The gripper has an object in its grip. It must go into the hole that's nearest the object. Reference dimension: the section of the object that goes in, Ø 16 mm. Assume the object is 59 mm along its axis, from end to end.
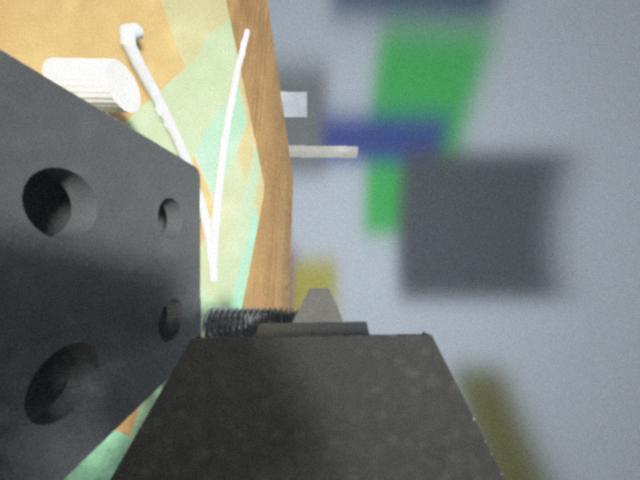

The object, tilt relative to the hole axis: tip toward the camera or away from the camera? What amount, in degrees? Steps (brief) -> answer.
If it were straight, the object would be seen about 68° from end-on
It's seen about 71° from end-on
Its tail end leans 71 - 68 = 3° away from the camera, so its tip points toward the camera
So: toward, 3°
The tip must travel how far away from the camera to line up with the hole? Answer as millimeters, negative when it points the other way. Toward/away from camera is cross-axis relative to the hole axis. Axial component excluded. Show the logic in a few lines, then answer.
Tip at [208, 324], hole at [171, 319]
Gap along the axis ≈ 10.5 mm
Pushed straight in, it lands at [185, 325]
Its miss has a component of 14.9 px away from the camera
Scale that way ≈ 1.23 px/mm
Offset = 14.9 / 1.23 = 12.1 mm
So: -12.1
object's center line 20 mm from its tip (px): [253, 324]
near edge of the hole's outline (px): [159, 319]
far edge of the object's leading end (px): [214, 324]
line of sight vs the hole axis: 61°
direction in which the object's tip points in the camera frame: [-1.00, -0.02, -0.07]
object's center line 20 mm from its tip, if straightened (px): [252, 324]
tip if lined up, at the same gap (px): [197, 319]
